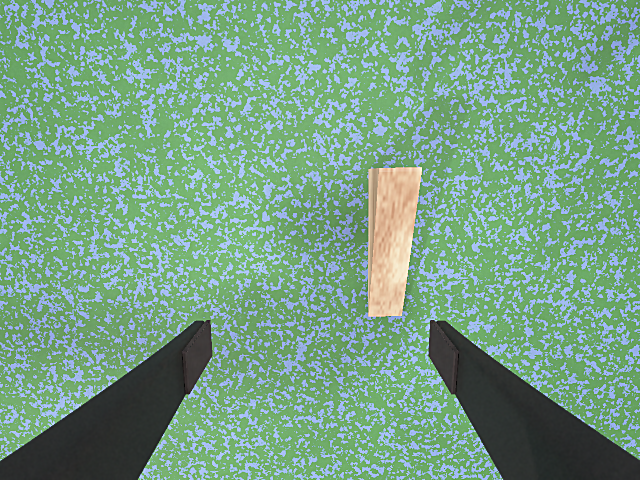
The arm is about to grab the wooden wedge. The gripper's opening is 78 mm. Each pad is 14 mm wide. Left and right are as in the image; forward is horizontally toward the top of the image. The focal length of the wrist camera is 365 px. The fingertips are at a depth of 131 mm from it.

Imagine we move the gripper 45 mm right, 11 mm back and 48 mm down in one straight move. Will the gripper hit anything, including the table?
No

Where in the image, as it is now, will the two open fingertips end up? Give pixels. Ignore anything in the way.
[332, 316] and [490, 316]

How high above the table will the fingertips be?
61 mm
